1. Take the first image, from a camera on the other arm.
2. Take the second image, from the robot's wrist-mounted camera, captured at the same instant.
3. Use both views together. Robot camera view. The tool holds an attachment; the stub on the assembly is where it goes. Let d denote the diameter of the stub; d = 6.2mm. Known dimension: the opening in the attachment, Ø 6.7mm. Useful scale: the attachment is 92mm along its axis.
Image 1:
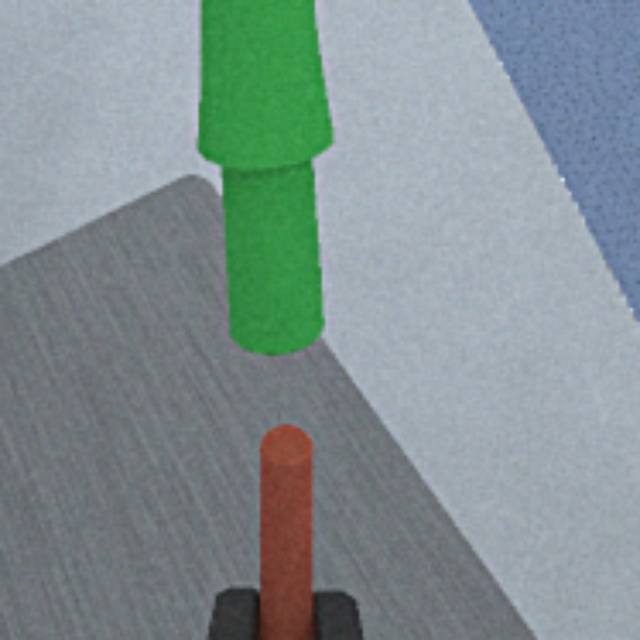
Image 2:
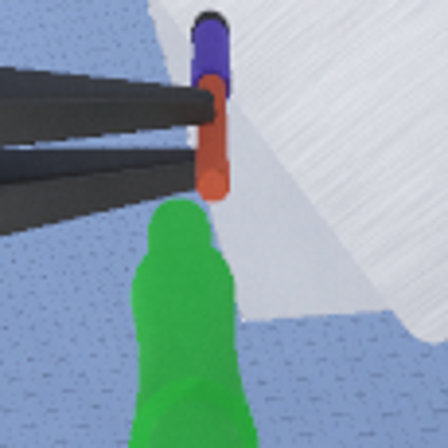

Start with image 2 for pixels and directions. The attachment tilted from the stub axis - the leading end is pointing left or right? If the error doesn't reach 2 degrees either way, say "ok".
left
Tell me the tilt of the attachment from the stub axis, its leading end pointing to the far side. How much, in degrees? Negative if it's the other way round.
5
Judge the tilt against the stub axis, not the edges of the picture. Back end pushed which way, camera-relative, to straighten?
Away from the camera.
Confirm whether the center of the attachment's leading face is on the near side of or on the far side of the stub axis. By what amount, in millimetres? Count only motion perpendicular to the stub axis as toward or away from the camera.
0.3 mm to the near side
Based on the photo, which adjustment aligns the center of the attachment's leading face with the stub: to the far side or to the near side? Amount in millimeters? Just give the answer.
0.3 mm to the far side
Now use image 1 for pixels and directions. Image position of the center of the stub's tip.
(287, 440)
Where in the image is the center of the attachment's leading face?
(277, 328)
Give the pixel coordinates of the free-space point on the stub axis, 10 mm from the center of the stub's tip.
(287, 348)
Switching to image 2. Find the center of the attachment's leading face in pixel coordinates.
(179, 232)
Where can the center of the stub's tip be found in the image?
(213, 186)
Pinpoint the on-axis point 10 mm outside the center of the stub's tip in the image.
(213, 217)
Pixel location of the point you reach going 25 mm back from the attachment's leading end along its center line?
(184, 314)
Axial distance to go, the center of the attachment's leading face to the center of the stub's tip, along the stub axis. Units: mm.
15.6 mm
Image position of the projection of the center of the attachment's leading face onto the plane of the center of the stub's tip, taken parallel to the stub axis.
(181, 183)
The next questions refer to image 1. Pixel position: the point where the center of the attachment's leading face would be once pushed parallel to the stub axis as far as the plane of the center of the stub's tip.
(276, 478)
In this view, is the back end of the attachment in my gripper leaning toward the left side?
Yes
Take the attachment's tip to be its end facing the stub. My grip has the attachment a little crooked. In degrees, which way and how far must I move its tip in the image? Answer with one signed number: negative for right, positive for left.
4°
